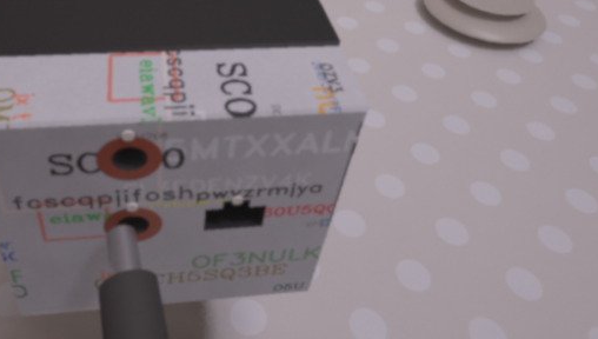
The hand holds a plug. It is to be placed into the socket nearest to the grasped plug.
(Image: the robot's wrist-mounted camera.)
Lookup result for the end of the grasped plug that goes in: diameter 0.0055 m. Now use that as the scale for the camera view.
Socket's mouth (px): (133, 225)
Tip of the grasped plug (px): (120, 230)
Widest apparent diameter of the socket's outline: 33 px
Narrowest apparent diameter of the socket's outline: 19 px
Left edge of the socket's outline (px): (116, 226)
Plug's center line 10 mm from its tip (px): (127, 280)
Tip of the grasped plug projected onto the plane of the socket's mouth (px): (120, 224)
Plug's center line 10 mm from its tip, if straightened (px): (120, 280)
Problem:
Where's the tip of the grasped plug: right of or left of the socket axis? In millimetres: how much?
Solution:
Left, 2.4 mm
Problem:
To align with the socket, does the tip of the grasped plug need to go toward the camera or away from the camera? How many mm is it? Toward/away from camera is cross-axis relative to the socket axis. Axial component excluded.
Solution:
Away, 0.4 mm
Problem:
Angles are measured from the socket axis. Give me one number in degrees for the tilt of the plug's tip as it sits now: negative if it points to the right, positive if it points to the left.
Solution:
+7.3°
